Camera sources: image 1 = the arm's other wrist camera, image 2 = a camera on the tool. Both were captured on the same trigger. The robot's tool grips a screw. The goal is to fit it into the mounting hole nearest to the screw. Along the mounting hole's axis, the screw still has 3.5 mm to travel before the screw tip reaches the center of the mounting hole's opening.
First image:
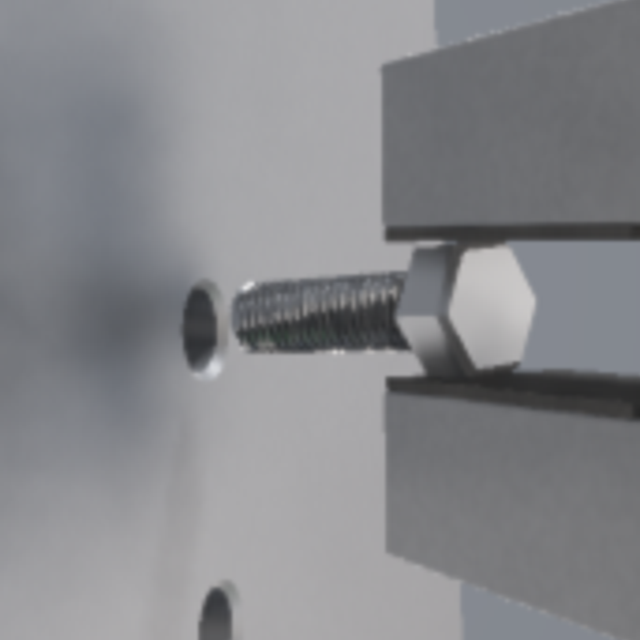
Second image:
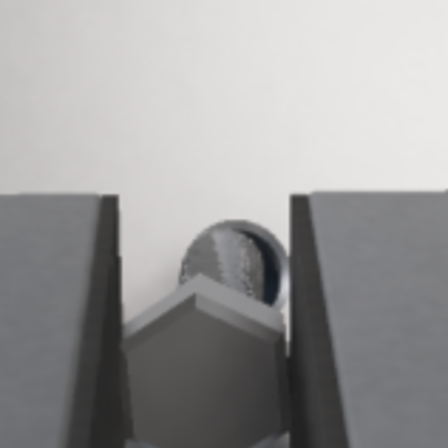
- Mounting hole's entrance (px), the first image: (205, 330)
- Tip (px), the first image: (254, 318)
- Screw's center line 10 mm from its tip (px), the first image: (367, 312)
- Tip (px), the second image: (223, 268)
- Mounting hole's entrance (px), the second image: (236, 275)
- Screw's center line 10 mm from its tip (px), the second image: (214, 322)
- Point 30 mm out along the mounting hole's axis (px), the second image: (241, 225)
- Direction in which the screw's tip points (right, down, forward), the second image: [0.07, -0.06, 1.00]
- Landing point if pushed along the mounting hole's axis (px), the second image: (223, 272)
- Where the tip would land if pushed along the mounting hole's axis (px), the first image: (206, 318)
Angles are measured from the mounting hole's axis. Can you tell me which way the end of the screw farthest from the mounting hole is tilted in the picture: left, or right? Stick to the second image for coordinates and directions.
Left
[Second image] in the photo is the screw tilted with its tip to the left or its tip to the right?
right
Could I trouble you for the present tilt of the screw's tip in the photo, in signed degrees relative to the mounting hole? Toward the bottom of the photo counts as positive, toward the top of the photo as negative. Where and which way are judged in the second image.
-20°
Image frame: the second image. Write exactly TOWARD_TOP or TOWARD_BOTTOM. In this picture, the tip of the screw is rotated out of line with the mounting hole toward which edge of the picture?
TOWARD_TOP
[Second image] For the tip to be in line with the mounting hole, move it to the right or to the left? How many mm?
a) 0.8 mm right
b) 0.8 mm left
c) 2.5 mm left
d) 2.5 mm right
a
